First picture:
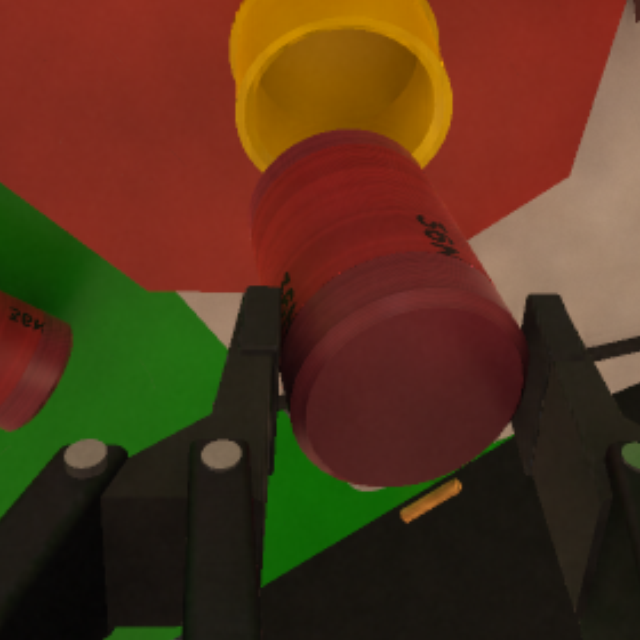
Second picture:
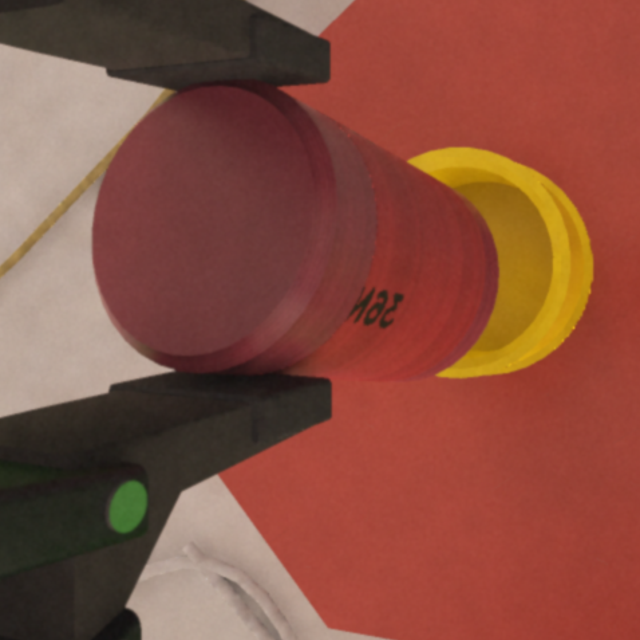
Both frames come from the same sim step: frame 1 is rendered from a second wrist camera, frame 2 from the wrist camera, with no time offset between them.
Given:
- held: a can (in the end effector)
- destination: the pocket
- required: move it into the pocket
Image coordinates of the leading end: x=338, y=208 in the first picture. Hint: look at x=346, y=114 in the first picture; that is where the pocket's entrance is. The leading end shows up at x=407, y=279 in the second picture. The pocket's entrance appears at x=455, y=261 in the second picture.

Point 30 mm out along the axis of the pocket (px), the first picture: x=358, y=190
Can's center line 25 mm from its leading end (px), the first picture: x=366, y=274
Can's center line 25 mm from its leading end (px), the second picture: x=339, y=259
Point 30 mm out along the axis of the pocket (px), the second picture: x=417, y=256
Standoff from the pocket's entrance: 36.1 mm
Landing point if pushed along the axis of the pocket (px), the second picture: x=454, y=282
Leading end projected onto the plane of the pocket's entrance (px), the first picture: x=326, y=114
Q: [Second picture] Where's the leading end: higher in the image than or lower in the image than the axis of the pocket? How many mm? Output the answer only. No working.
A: 4.6 mm lower
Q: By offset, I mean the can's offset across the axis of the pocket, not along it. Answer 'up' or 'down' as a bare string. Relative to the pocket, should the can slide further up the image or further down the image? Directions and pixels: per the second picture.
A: up
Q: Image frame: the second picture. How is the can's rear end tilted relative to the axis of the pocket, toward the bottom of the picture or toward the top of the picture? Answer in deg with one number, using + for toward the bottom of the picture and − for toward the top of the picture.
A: -6.4
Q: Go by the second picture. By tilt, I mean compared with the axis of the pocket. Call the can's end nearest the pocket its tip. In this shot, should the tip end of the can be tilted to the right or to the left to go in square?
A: It should be tilted to the left.
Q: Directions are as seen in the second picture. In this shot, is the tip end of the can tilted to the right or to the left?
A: It's tilted to the right.
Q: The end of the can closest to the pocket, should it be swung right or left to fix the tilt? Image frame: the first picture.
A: It should be swung right.
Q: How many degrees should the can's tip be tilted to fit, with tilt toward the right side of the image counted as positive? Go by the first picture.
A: 7.8°
